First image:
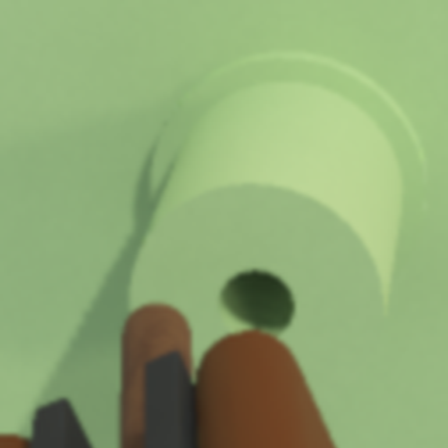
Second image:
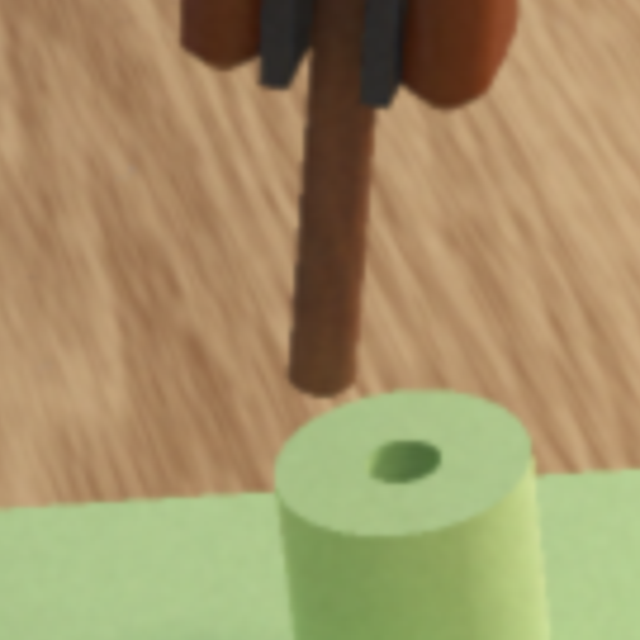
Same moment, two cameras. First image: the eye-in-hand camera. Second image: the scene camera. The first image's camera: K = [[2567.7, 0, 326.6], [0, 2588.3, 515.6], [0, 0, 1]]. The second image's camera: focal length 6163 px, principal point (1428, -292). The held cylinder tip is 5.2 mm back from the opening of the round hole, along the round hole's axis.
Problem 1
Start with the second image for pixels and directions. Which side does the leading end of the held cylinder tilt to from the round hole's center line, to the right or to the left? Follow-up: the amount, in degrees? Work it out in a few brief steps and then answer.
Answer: Leading end at (321, 383)
30 mm back along its center line: (345, 55)
If it were straight, that would be at (282, 49)
The difference has a component of 62.1 px to the right
At about 13.56 px/mm, that's 62.1 / 13.56 = 4.6 mm
Its back end leans asin(4.6 / 30) = 9° that way, so its leading end points to the left
So: Left, 9°
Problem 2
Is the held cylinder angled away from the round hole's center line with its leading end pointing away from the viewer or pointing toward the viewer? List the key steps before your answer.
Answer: If it were straight, the held cylinder would be seen about 57° from end-on
It's seen about 55° from end-on
Its back end leans 57 - 55 = 2° toward the viewer, so its leading end points away from the viewer
So: Away
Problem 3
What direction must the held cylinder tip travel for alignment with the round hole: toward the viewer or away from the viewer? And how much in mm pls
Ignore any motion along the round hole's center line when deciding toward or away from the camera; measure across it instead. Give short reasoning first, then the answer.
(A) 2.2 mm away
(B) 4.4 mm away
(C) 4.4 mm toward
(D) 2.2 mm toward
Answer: The second image: leading end at (321, 383), round hole at (403, 461)
The first image: leading end at (156, 333), round hole at (256, 305)
Let g be the gap along the axis, d the offset away from the second image's camera, and s the offset to the right in the second image
s ≈ -5.5 mm
In the second image it looks 6.8 mm out along the axis: 0.83 g + 0.56 d = 6.8
In the first image it looks -6.7 mm across the axis (right is positive): -0.83 d + 0.56 s = -6.7
Solving: g = 5.3 mm, d = 4.4 mm
So: C
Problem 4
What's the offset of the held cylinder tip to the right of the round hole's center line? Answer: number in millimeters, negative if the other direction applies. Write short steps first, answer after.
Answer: Leading end at (321, 383), round hole at (403, 461)
Gap along the axis ≈ 5.2 mm
Pushed straight in, it lands at (327, 439)
Its miss has a component of 72.1 px to the left
Scale that way ≈ 13.14 px/mm
Offset = 72.1 / 13.14 = 5.5 mm
So: -5.5
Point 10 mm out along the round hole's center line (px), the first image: (242, 358)
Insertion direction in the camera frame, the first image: [0.08, -0.45, 0.89]
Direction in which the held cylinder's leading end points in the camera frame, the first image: [-0.06, -0.40, 0.92]
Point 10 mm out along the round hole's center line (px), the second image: (391, 353)
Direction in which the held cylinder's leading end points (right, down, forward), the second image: [-0.14, 0.87, 0.47]
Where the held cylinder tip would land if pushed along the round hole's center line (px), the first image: (166, 306)
